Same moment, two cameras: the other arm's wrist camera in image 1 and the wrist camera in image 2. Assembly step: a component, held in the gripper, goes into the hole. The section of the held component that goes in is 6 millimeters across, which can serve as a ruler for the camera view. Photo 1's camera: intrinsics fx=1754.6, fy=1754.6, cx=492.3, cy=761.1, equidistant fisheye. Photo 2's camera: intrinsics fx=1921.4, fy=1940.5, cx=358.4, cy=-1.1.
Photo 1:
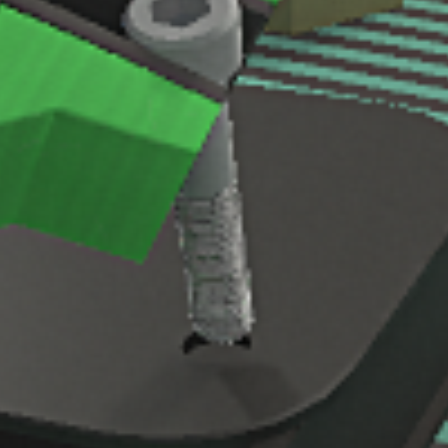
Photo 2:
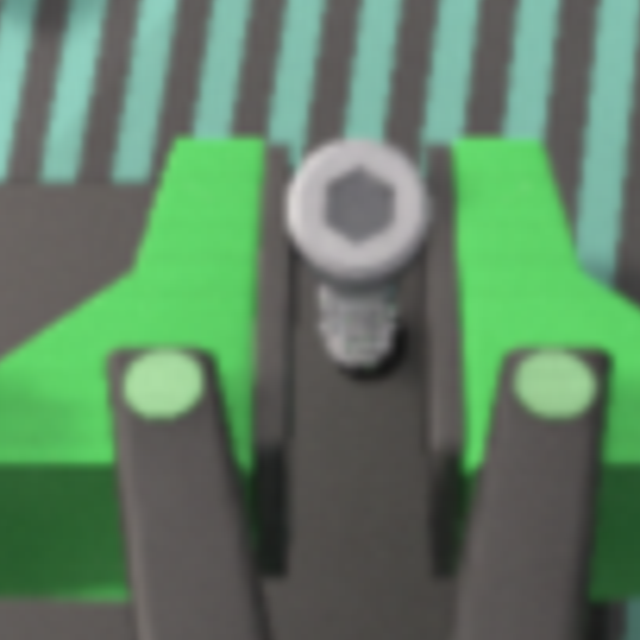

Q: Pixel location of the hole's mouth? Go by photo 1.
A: (216, 344)
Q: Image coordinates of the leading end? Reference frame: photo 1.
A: (223, 322)
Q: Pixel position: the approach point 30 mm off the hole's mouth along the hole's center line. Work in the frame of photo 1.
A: (195, 66)
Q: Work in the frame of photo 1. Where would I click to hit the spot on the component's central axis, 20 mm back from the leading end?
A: (202, 177)
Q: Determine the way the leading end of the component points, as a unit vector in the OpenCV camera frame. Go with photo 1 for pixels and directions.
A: [-0.03, 0.44, 0.90]
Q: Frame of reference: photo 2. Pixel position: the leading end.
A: (358, 331)
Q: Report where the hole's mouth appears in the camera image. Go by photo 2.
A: (370, 344)
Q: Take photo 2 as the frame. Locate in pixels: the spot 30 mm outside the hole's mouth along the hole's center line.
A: (255, 293)
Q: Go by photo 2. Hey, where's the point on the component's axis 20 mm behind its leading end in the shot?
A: (358, 275)
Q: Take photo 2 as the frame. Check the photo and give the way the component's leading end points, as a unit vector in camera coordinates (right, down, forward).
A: [0.00, 0.37, 0.93]
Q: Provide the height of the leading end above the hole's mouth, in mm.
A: 2.5
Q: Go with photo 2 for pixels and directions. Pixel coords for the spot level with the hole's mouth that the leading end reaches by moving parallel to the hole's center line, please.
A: (367, 335)
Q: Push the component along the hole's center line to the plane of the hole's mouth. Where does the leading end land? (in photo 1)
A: (224, 343)
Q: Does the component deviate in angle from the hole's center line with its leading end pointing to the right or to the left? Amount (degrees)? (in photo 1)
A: 3 deg right
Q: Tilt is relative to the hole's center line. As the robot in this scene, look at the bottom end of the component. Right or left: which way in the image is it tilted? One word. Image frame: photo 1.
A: right
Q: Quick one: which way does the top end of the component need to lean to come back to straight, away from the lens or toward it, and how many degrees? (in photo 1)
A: Away from the lens, 17°
